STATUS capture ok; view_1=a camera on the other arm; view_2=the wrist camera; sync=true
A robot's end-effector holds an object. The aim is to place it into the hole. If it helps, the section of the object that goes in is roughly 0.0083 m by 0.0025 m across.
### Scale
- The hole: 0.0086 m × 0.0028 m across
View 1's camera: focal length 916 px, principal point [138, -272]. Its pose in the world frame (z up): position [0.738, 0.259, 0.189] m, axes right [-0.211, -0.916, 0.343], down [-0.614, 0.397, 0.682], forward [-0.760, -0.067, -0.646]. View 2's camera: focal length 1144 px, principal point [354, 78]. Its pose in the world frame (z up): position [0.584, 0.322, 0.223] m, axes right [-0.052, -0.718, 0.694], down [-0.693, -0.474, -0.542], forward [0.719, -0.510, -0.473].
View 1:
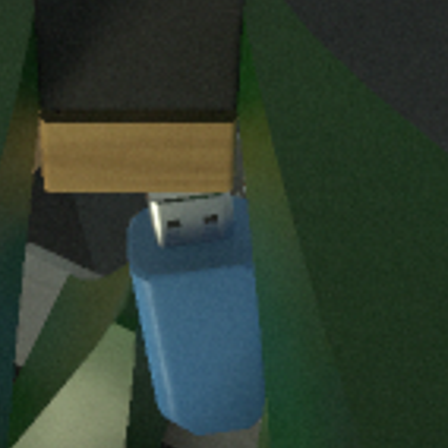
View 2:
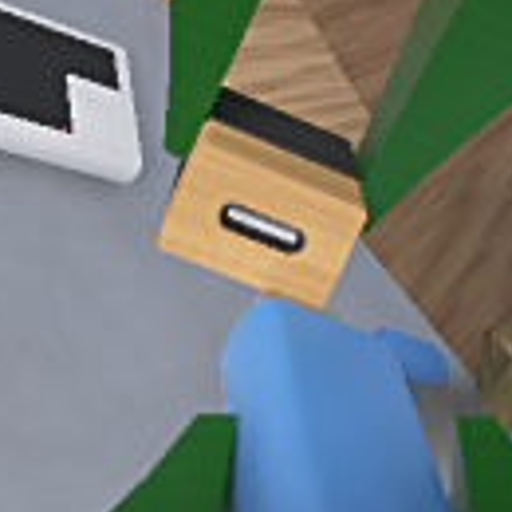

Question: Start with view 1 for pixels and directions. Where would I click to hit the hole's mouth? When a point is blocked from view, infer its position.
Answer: [138, 142]

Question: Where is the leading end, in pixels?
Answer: [187, 187]

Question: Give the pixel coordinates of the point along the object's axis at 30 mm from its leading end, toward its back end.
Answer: [214, 368]

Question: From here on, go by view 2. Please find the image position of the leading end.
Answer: [300, 312]

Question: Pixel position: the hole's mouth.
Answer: [262, 229]

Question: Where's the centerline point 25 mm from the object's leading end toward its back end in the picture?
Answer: [343, 510]

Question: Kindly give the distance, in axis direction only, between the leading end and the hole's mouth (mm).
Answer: 8.7 mm

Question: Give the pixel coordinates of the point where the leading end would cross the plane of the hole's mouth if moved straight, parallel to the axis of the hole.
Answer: [298, 271]

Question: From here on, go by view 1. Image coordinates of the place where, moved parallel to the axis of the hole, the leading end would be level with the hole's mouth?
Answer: [189, 120]

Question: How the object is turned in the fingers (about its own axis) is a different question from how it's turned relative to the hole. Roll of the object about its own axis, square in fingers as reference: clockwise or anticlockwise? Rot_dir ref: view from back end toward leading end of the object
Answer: Clockwise

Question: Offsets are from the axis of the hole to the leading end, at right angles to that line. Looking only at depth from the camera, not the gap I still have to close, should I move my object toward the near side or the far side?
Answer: Toward the near side.

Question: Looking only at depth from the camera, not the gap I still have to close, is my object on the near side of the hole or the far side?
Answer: It's on the far side.

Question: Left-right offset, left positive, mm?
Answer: -4.7 mm

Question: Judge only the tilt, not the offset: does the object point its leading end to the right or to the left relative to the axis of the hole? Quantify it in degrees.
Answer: Left, 7 deg

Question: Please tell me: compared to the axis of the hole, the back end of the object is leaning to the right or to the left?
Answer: Right

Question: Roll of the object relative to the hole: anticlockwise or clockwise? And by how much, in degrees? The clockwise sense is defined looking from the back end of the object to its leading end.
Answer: Clockwise, 3 deg

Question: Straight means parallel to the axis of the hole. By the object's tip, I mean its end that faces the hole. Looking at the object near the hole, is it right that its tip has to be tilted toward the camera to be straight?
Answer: No

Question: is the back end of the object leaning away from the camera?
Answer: yes

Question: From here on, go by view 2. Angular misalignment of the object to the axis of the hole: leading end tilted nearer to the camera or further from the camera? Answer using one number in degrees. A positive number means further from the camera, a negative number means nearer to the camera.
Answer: -5

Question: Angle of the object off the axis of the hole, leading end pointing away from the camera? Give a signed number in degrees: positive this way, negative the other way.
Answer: -5
